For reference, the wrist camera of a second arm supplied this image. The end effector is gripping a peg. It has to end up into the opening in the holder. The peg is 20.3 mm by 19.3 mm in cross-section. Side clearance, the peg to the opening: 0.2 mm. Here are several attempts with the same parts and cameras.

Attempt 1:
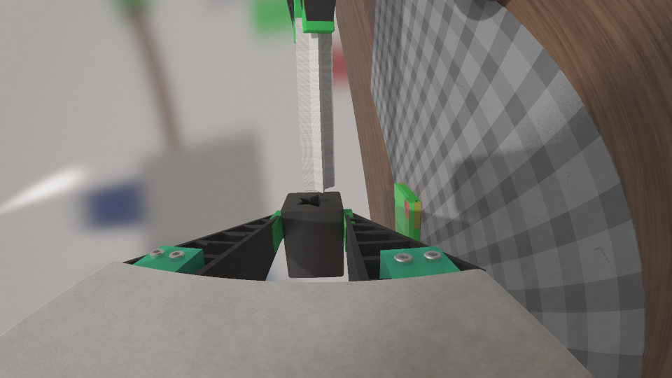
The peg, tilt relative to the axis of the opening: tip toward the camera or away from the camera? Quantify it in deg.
away, 8°
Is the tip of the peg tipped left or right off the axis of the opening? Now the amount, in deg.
right, 1°
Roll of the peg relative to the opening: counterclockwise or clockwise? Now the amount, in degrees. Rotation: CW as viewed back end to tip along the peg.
clockwise, 1°
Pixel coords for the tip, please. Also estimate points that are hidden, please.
(318, 187)
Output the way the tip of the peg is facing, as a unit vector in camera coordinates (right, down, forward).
[0.02, 0.91, 0.42]

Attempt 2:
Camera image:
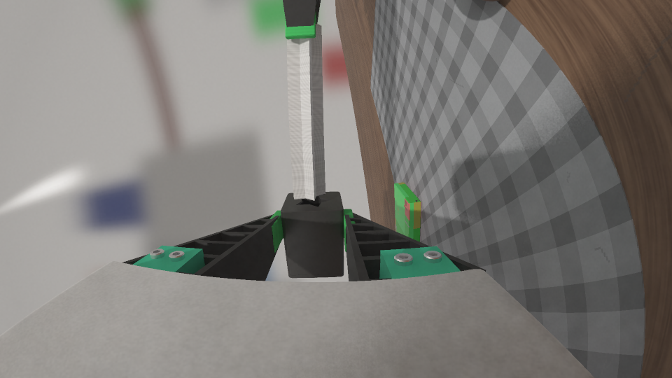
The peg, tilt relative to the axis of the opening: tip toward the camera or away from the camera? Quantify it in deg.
away, 2°
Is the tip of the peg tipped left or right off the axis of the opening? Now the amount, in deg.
0°
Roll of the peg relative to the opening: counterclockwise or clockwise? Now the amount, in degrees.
counterclockwise, 5°
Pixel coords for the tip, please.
(308, 195)
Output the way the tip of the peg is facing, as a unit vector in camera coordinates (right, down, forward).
[0.02, 0.94, 0.33]

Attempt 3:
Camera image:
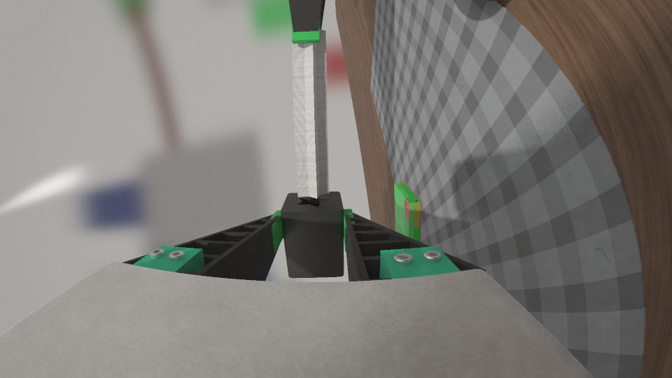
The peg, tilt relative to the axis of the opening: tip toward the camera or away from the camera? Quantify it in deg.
0°
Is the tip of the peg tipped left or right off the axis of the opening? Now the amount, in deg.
0°
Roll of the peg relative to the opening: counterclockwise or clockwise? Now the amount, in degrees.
0°
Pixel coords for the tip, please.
(312, 194)
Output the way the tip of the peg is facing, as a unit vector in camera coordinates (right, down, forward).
[0.02, 0.96, 0.29]

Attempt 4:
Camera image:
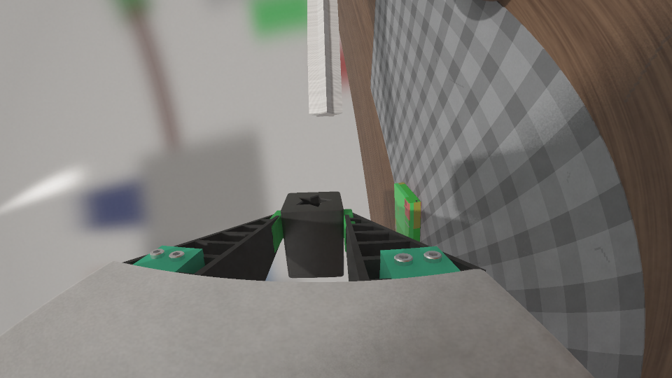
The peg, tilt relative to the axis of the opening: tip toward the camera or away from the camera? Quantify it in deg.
toward, 8°
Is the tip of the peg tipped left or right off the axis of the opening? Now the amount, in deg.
right, 1°
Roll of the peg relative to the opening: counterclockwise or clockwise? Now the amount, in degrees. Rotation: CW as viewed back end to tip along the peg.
clockwise, 14°
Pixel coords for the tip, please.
(325, 115)
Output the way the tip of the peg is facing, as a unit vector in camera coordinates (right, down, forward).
[0.04, 0.99, 0.15]

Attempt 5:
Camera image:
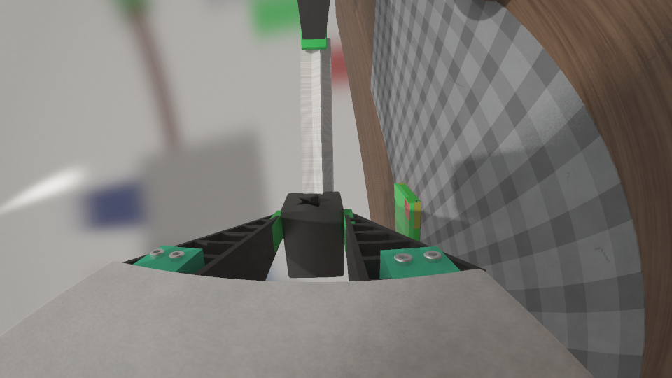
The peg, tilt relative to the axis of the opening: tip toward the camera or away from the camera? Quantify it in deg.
toward, 9°
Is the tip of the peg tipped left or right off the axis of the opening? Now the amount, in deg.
left, 1°
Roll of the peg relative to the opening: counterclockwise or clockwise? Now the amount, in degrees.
counterclockwise, 2°
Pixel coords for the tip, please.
(317, 192)
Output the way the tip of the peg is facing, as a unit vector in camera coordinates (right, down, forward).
[0.02, 0.99, 0.14]

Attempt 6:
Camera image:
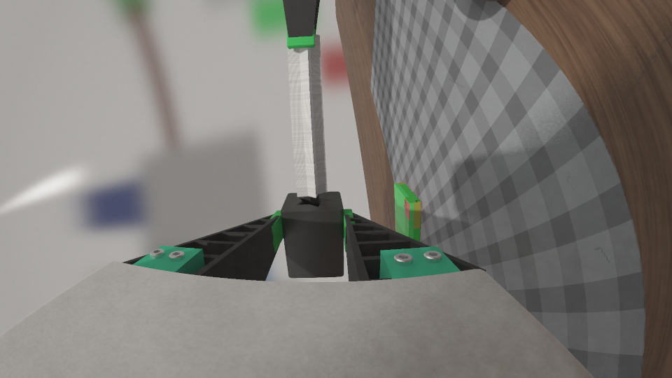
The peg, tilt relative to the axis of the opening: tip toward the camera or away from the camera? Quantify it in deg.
0°
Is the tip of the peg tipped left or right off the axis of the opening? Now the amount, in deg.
right, 1°
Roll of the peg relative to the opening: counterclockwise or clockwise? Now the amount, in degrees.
counterclockwise, 1°
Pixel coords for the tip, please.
(311, 193)
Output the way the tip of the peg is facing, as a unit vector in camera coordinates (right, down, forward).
[0.04, 0.95, 0.30]

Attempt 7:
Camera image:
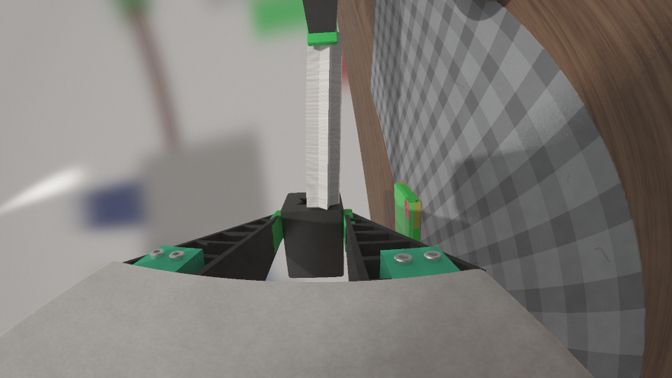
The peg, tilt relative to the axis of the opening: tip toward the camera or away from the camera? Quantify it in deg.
toward, 1°
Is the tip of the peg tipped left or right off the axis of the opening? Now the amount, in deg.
left, 2°
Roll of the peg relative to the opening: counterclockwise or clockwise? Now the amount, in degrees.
0°
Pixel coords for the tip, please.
(321, 204)
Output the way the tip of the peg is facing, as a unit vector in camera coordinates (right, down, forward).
[-0.02, 0.96, 0.28]

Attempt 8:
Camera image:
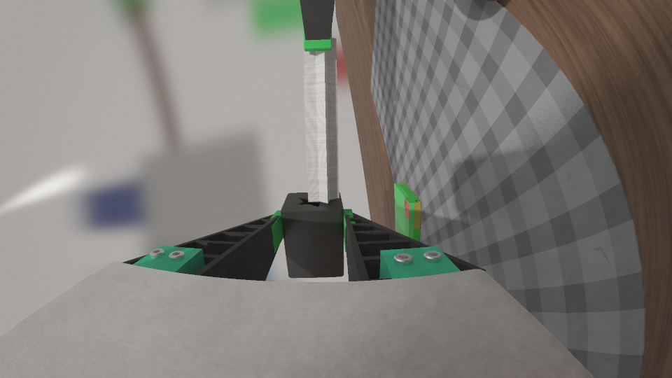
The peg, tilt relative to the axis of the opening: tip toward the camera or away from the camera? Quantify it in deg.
toward, 2°
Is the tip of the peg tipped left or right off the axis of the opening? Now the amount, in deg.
0°
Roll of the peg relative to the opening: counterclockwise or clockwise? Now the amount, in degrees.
0°
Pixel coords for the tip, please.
(322, 199)
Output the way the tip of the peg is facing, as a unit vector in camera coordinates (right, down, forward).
[0.02, 0.97, 0.25]
